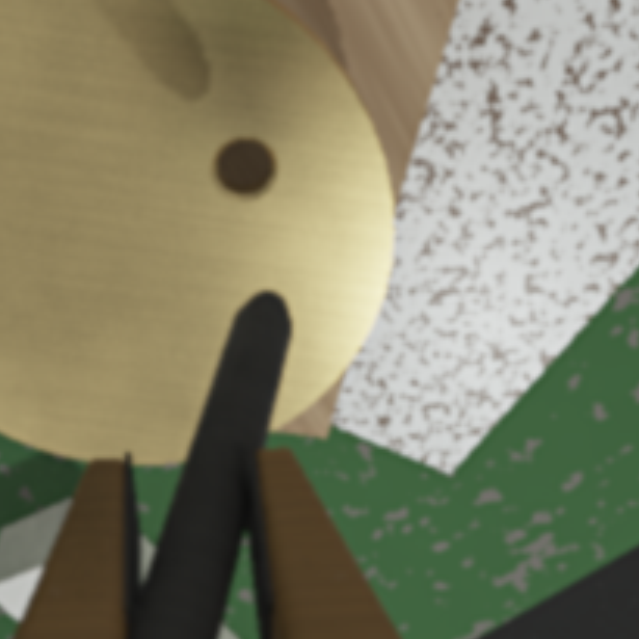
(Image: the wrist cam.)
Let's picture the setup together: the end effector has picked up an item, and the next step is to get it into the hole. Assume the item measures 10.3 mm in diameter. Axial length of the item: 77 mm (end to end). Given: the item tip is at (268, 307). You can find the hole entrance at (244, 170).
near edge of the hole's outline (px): (244, 141)
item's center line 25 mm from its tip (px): (243, 394)
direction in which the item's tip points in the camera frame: [0.23, -0.66, 0.72]
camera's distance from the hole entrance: 18.4 cm
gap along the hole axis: 35 mm
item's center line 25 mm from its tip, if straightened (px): (268, 395)
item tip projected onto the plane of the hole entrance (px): (267, 214)
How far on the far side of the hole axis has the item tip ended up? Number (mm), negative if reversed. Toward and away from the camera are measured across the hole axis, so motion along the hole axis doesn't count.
9
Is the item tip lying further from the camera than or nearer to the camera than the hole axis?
further
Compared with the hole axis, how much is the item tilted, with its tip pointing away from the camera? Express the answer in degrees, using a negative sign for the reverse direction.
0.0
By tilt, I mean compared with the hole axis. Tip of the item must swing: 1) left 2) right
1
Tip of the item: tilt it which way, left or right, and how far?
8.7° to the left
